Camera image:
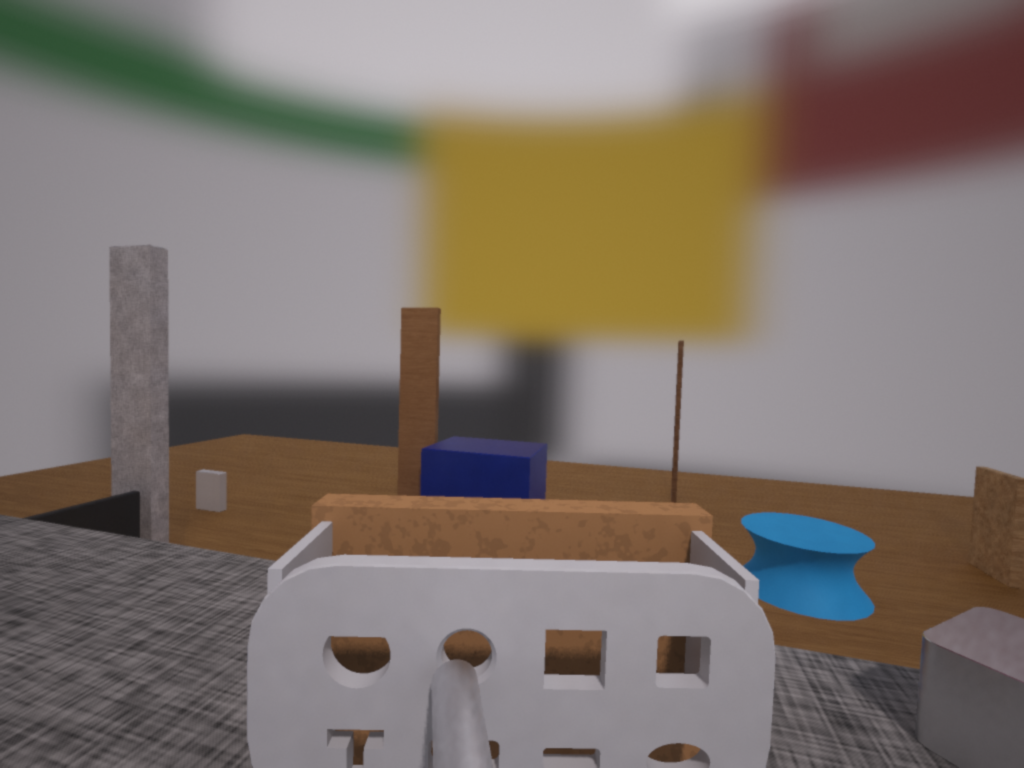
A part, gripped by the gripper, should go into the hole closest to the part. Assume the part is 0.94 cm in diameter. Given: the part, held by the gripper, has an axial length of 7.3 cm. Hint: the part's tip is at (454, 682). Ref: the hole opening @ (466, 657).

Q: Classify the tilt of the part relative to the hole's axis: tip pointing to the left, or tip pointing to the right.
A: Left
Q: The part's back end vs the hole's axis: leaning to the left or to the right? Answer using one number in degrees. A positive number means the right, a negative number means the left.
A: 10
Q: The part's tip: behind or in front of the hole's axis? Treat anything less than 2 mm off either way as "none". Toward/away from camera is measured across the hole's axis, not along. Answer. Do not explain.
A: Behind
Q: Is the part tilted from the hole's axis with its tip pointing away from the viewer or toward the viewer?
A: Away
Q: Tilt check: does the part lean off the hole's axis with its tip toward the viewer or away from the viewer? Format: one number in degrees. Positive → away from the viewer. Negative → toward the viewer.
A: 2
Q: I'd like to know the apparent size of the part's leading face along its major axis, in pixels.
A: 48
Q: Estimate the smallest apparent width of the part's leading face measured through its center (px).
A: 43
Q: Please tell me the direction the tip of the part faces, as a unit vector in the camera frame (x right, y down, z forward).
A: [-0.18, -0.04, 0.98]
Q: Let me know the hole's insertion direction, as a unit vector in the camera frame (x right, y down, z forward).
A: [-0.02, -0.05, 1.00]
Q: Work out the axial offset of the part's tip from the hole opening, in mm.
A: 2.2
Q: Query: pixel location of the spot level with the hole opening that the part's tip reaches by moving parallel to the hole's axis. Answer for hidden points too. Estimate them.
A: (455, 675)
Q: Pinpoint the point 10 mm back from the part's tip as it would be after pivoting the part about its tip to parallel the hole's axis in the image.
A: (448, 719)
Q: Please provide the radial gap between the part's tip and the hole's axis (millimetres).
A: 4.3
